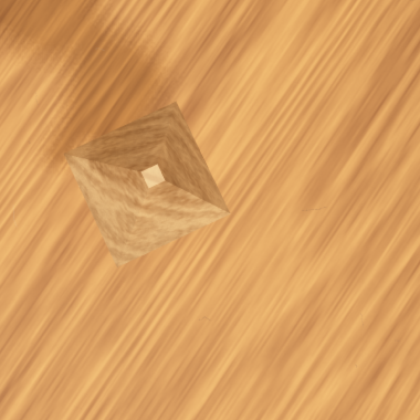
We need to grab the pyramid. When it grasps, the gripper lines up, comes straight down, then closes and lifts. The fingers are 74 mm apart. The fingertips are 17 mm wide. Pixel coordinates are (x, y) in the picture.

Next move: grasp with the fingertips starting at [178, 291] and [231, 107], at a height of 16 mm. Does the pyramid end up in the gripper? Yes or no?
No
